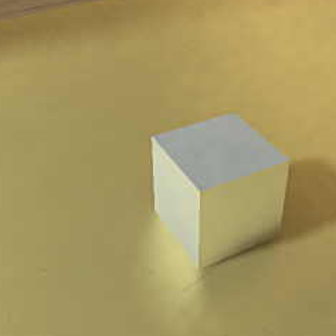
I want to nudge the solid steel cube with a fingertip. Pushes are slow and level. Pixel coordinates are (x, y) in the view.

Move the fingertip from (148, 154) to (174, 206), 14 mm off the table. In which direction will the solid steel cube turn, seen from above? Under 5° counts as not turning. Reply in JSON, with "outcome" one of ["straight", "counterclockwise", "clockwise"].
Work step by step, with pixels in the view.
In the view, it goes mostly down.
The center of mass is at (217, 186). Projected to the push's height, it's at (216, 201).
The push's line passes left of the center of mass.
Pushing down, left of the center of mass, turns it counterclockwise.
Answer: {"outcome": "counterclockwise"}
